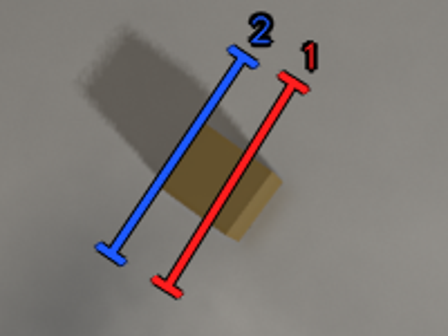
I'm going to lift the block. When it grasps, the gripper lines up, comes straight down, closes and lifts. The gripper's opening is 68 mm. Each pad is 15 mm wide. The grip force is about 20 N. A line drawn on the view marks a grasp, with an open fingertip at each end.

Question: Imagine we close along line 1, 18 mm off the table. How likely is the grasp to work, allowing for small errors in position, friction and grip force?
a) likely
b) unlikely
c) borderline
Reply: a
